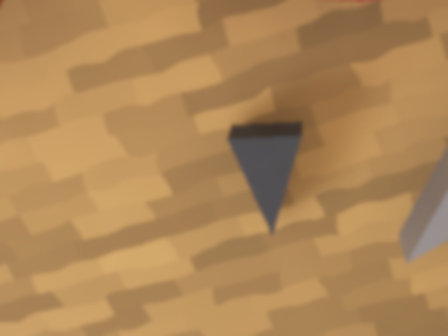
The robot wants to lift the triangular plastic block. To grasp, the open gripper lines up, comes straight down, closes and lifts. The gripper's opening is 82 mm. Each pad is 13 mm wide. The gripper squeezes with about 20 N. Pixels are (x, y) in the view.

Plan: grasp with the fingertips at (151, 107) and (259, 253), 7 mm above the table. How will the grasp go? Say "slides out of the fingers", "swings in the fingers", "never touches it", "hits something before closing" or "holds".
never touches it
